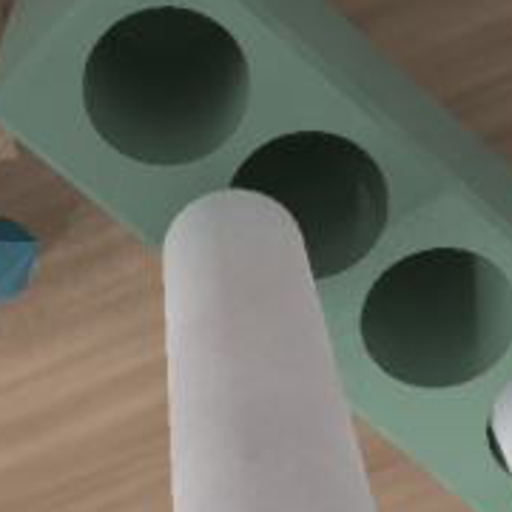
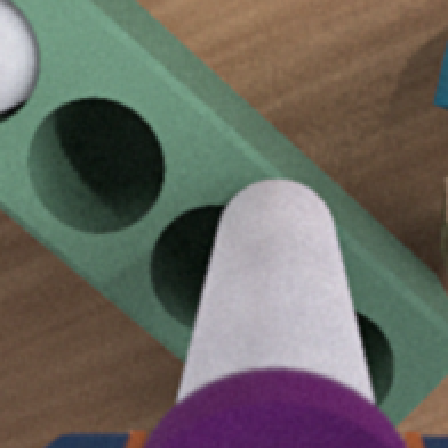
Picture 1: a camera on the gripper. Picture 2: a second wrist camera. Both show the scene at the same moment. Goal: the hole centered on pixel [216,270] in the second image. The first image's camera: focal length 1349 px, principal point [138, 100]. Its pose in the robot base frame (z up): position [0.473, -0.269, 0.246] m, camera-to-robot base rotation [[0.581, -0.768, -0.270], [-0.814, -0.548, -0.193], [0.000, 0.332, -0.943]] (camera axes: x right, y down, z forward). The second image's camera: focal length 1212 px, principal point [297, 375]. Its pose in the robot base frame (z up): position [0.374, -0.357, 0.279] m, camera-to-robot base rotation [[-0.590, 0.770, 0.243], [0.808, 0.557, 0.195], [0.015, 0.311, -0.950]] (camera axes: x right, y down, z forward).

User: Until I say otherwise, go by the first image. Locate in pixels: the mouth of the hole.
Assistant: [307, 207]
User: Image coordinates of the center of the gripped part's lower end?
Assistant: [232, 251]
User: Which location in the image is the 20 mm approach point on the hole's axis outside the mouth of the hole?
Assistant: [324, 267]
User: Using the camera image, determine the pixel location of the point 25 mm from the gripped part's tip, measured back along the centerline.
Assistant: [245, 333]
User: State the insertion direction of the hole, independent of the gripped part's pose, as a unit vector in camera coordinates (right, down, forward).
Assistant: [0.00, -0.33, 0.94]
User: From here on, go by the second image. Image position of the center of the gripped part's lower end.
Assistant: [276, 236]
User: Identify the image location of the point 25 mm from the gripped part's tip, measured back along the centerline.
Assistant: [276, 267]
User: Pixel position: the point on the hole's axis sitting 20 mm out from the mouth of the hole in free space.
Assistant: [210, 297]
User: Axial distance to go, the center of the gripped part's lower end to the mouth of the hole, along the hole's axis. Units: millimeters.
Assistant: 1.1 mm
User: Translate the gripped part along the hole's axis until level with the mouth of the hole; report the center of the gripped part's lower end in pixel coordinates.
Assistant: [276, 234]
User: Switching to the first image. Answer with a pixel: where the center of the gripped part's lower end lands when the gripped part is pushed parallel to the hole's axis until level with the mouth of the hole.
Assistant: [232, 247]
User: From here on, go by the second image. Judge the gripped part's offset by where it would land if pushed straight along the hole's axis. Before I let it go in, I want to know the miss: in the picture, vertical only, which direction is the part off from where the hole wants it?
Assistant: Up
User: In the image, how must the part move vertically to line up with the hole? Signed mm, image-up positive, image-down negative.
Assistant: -6.6 mm
